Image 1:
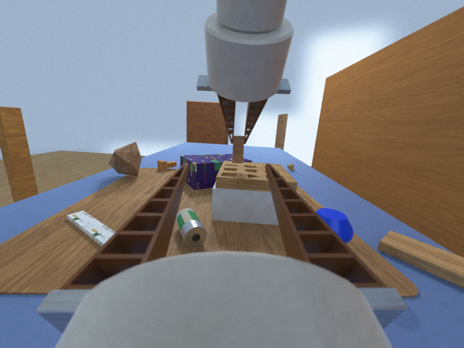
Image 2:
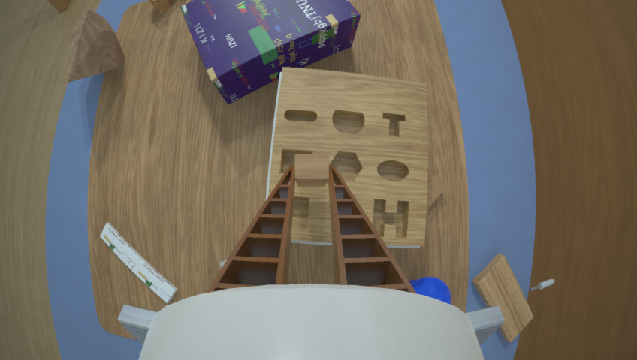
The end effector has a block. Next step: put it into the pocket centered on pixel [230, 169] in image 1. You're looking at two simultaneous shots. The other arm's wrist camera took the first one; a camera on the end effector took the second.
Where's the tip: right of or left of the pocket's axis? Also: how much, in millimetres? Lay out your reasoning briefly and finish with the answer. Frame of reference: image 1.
Tip at [237, 162], pocket at [230, 169]
Gap along the axis ≈ 14.2 mm
Pushed straight in, it lands at [236, 171]
Its miss has a component of 6.6 px right
Scale that way ≈ 0.62 px/mm
Offset = 6.6 / 0.62 = 10.6 mm
So: right, 10.6 mm
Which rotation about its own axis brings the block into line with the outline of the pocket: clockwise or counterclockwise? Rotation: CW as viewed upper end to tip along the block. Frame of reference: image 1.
clockwise
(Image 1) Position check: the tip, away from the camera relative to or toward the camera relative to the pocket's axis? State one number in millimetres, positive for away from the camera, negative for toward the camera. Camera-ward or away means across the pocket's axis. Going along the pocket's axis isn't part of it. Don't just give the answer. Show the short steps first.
Tip at [237, 162], pocket at [230, 169]
Gap along the axis ≈ 14.2 mm
Pushed straight in, it lands at [236, 171]
Its miss has a component of 1.6 px toward the camera
Scale that way ≈ 0.15 px/mm
Offset = 1.6 / 0.15 = 10.7 mm
So: -10.7
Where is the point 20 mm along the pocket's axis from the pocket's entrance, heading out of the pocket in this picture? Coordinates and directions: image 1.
[231, 157]
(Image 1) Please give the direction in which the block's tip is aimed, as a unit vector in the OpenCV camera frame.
[-0.03, 0.97, 0.25]
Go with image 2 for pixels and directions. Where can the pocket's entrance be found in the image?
[296, 162]
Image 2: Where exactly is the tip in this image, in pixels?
[311, 177]
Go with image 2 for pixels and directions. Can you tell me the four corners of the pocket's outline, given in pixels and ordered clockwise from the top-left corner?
[282, 149], [312, 152], [310, 175], [280, 173]
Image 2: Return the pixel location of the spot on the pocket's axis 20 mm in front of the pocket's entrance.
[295, 156]
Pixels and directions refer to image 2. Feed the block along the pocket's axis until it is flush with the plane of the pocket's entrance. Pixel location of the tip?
[311, 179]
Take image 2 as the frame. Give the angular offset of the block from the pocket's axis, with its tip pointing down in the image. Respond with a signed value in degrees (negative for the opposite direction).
0
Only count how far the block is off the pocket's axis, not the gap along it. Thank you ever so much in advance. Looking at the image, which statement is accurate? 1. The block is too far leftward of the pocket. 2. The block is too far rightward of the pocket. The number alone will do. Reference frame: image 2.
2
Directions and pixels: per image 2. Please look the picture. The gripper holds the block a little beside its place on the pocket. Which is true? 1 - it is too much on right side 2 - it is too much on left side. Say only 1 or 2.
1
